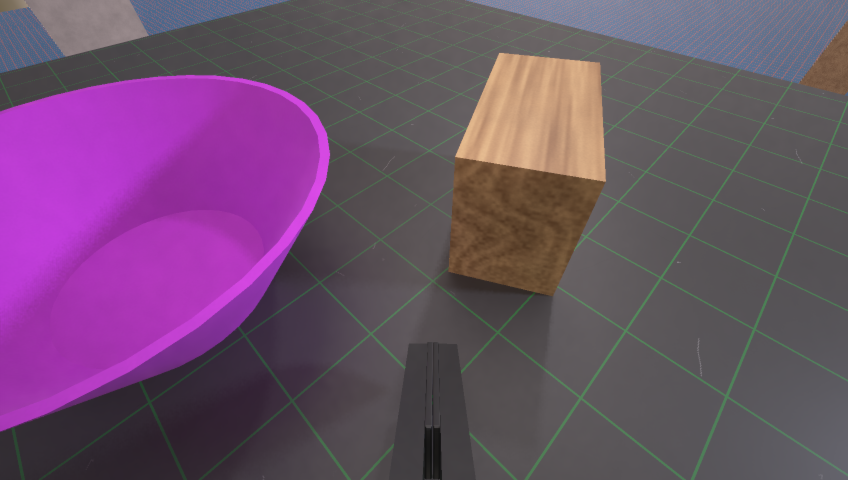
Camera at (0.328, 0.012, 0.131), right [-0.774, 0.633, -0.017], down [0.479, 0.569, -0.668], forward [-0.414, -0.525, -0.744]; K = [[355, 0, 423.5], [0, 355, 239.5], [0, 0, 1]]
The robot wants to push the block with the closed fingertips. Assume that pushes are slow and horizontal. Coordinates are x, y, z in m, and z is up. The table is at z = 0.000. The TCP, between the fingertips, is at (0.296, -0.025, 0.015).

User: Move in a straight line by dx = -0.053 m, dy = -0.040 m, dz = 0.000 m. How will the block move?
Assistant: It slides, and turns clockwise by about 10° (seen from above).
